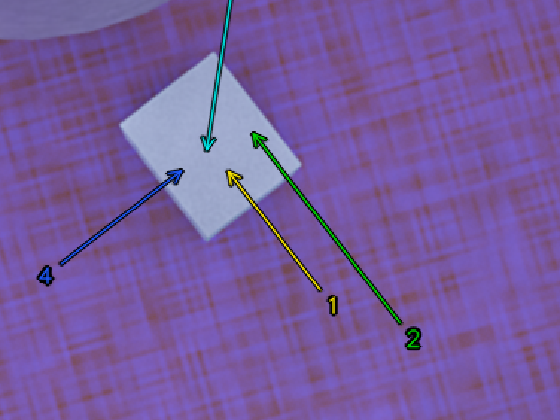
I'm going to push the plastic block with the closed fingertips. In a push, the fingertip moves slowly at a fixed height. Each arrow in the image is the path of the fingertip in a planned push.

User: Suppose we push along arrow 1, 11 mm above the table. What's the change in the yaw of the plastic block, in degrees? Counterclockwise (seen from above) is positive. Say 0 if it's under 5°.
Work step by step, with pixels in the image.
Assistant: The push goes from [320, 290] to [228, 171].
In the image, it goes mostly up.
The center of mass is at [209, 150].
The push's line passes through the center of mass.
Pushing up, through the center of mass, slides it with almost no turn.
Answer: 0
